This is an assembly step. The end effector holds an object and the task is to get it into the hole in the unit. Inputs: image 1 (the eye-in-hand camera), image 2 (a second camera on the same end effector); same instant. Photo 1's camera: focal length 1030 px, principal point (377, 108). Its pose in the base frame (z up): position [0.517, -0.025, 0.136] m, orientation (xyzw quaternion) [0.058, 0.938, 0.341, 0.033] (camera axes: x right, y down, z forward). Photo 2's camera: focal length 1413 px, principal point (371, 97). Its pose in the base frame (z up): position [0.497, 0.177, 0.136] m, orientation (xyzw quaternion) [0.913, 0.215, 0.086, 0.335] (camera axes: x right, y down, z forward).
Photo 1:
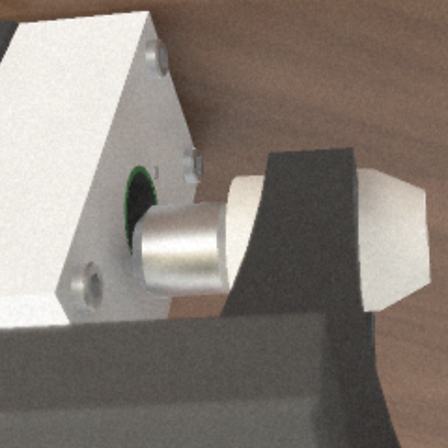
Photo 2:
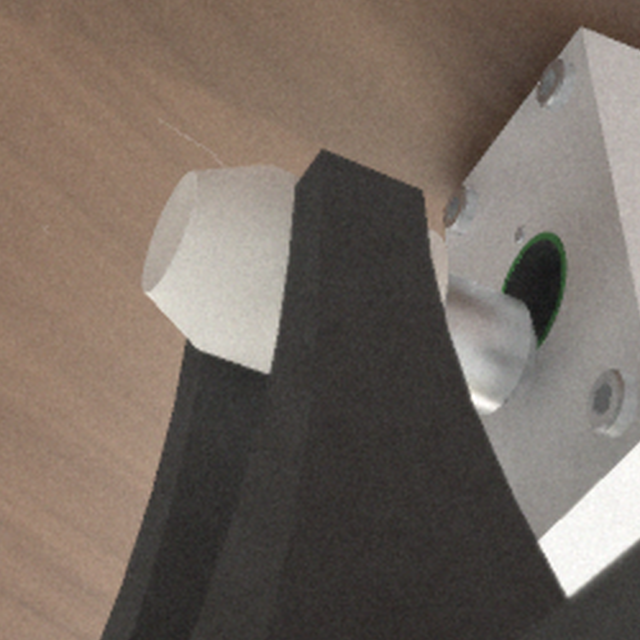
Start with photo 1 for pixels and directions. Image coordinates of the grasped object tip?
(141, 252)
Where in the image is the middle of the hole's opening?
(142, 216)
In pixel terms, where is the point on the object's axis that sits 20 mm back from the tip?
(283, 244)
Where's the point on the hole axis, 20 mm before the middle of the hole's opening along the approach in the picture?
(275, 206)
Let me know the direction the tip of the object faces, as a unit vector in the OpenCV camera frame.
[-1.00, 0.06, 0.06]
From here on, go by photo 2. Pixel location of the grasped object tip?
(512, 361)
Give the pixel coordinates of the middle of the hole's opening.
(529, 297)
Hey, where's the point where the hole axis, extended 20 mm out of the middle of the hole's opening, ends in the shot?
(368, 242)
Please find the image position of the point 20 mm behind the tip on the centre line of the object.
(348, 299)
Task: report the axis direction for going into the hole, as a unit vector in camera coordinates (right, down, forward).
[0.89, 0.33, 0.30]
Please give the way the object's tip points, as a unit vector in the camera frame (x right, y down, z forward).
[0.87, 0.38, 0.31]
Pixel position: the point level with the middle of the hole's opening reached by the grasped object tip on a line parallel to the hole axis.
(529, 367)
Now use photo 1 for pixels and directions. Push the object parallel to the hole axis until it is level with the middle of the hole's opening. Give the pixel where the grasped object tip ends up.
(127, 253)
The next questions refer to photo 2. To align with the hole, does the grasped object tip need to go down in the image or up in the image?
up
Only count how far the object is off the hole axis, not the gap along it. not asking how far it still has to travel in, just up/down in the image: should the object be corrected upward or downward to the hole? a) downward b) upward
b
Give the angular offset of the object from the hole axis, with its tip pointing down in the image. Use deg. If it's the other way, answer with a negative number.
3
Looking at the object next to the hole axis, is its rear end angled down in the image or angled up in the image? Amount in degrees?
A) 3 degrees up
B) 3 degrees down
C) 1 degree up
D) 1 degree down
A
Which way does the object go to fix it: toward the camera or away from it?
Away from the camera, 5.0 mm.
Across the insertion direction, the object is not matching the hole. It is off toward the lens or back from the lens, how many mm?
Toward the lens, 5.0 mm.
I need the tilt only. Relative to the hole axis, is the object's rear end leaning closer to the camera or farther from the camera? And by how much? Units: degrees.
1 degree closer
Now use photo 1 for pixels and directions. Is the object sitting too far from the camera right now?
No
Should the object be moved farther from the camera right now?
Yes
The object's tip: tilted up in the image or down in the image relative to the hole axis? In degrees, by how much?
1 degree up
